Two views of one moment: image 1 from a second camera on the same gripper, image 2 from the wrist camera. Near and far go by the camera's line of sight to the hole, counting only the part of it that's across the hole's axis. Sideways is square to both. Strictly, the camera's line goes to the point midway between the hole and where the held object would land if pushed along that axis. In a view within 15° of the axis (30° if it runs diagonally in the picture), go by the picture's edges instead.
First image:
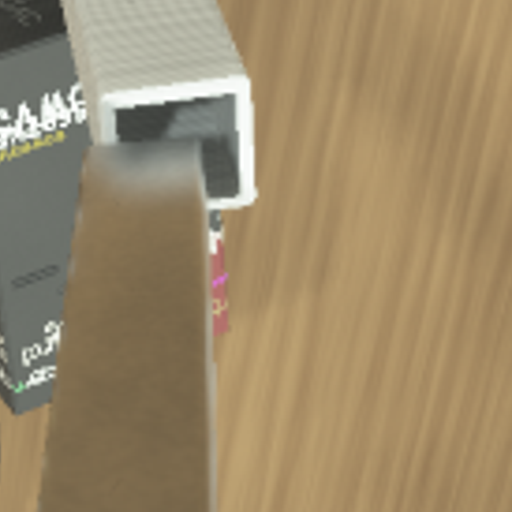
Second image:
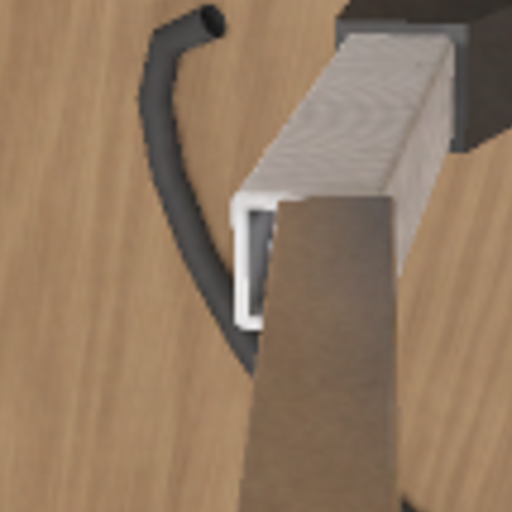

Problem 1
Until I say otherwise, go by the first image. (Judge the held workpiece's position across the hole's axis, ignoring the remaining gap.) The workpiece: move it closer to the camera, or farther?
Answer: Closer
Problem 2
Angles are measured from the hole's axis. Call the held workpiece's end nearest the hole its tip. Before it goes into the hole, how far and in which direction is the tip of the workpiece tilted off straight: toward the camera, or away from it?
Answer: 7° away from the camera
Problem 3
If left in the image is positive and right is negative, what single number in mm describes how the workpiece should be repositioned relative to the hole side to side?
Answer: -4 mm
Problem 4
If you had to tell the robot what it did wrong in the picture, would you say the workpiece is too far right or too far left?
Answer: I'd say it's too far left.
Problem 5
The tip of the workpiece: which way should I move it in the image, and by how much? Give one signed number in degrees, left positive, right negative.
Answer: 8°
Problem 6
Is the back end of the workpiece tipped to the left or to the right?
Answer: left
